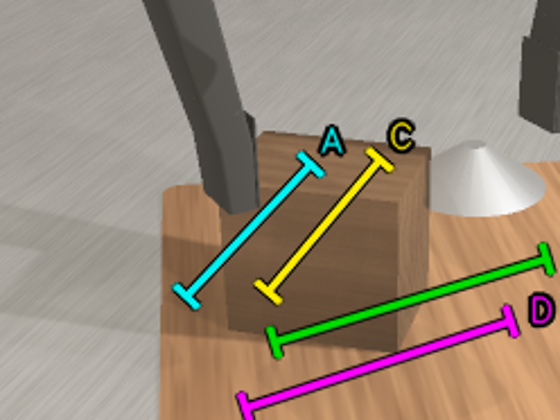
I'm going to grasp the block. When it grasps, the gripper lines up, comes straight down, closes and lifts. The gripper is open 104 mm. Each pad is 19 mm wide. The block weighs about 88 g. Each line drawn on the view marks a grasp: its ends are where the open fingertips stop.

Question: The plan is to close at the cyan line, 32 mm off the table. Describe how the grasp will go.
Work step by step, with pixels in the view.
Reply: Open fingertips: (186, 296) and (310, 164)
Way in: clear.
The fingers overlap it by 23 mm from their tips.
Width at the pads: 45 mm
Once gripped, the pads press on it head-on.
Weight: about 88 g
Center of mass: (328, 239), 26 mm horizontally from the middle of where it's gripped
The pads can hold that.
Answer: It's held firmly, and lifts cleanly.
